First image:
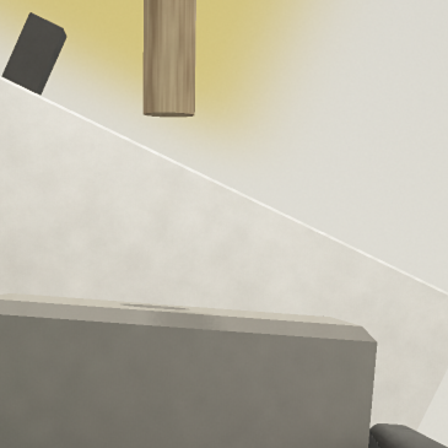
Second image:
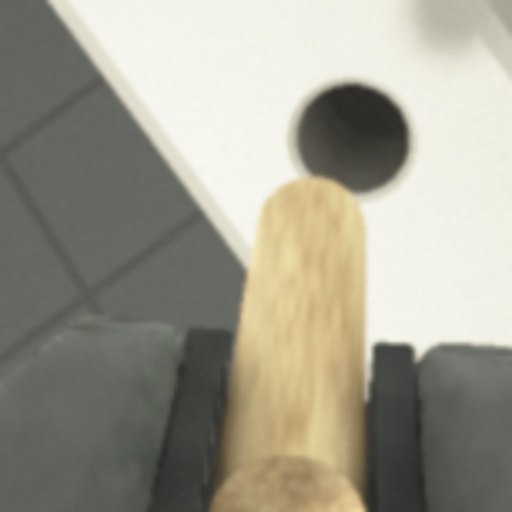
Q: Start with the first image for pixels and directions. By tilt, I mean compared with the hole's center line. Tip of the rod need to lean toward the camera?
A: Yes

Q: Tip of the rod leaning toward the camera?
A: No

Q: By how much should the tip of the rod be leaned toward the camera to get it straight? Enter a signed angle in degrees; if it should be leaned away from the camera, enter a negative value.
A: 4°

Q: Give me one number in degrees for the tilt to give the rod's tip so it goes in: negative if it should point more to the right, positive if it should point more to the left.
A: +4°

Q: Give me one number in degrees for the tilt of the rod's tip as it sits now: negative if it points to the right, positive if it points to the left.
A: -4°
